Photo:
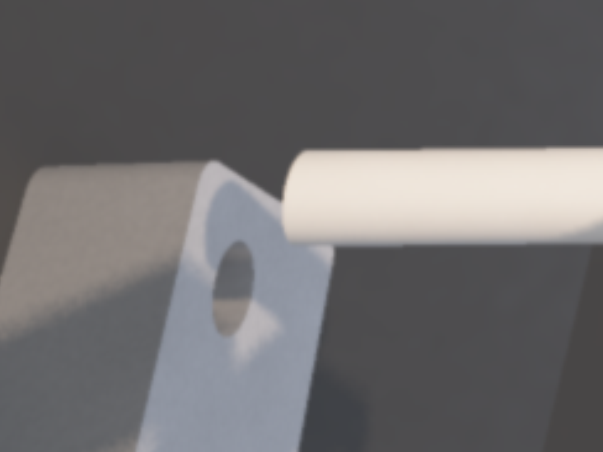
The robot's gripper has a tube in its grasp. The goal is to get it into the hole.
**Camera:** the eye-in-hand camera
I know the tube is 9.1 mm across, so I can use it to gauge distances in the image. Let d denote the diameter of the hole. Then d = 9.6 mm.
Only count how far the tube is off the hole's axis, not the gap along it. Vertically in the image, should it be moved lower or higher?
Lower
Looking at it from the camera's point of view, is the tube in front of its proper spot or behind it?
front
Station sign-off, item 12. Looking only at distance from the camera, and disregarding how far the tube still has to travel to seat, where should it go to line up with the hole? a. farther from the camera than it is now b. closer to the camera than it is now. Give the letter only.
a
